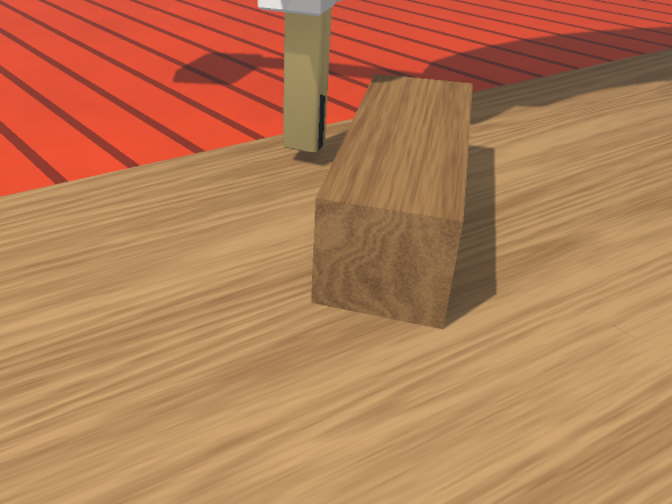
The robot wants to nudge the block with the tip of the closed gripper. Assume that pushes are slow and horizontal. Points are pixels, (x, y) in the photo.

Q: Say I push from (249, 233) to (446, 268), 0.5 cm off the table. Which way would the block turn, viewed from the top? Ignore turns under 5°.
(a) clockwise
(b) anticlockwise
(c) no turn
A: b
